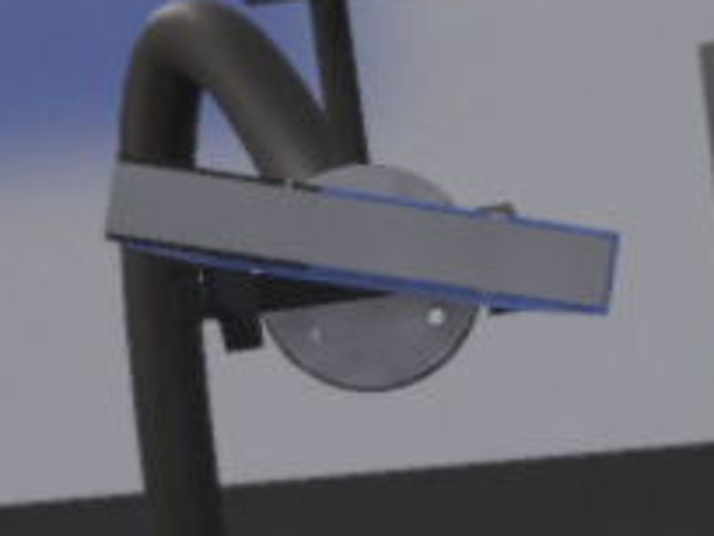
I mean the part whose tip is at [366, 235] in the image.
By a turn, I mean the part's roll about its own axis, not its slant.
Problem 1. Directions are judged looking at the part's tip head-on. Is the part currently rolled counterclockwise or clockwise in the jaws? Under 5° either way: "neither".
Clockwise

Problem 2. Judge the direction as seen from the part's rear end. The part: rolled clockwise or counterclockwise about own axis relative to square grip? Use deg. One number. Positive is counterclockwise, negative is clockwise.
16
